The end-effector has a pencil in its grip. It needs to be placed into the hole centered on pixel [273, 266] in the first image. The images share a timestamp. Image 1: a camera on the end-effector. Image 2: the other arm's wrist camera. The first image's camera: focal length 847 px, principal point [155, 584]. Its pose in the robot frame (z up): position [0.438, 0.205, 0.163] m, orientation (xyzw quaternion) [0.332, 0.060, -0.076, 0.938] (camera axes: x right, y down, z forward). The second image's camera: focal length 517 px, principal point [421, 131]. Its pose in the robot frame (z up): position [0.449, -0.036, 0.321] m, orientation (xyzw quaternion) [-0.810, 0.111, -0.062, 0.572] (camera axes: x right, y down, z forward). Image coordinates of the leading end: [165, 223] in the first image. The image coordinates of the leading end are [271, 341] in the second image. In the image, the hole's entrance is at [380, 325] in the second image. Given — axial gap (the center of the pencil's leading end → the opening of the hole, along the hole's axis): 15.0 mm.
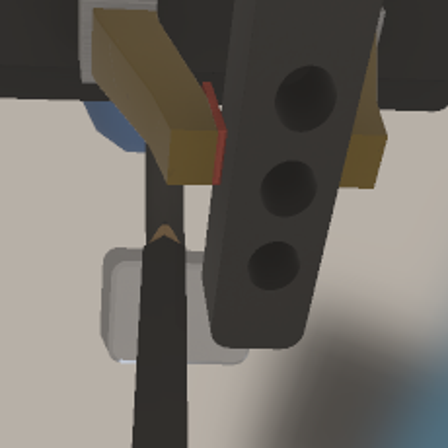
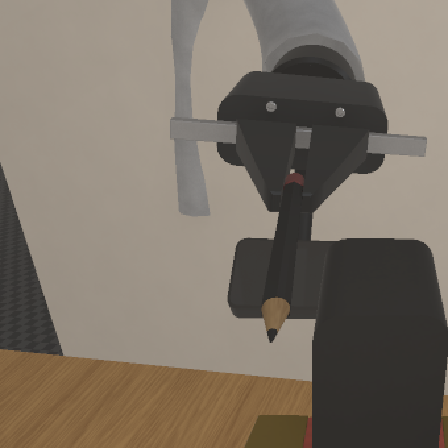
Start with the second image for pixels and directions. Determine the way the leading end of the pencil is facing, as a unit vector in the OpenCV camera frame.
[0.17, 0.30, -0.94]

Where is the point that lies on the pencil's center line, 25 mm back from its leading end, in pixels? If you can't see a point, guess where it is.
[280, 279]

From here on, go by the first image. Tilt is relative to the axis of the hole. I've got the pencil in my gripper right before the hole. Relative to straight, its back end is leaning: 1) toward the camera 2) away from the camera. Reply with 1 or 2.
1

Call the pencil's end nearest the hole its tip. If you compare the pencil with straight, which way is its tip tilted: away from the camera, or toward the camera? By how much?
Away from the camera, 2 degrees

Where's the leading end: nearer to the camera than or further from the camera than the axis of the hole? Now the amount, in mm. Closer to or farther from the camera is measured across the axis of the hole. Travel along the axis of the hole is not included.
22.9 mm nearer

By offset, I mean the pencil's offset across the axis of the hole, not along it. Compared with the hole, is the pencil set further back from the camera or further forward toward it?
Further forward

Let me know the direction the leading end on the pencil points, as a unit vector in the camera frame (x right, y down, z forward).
[0.02, -0.76, 0.64]

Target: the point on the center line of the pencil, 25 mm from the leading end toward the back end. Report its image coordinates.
[163, 303]

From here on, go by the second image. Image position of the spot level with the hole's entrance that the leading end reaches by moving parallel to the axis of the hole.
[257, 393]

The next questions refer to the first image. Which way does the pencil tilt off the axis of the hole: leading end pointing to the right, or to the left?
right

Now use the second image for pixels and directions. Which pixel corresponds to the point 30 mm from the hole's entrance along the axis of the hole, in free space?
[378, 245]

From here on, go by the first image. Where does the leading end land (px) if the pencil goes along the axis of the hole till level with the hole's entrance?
[159, 180]

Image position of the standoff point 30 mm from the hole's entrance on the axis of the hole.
[298, 358]

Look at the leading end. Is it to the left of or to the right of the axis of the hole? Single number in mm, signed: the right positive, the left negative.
-17.8

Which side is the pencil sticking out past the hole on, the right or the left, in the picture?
left
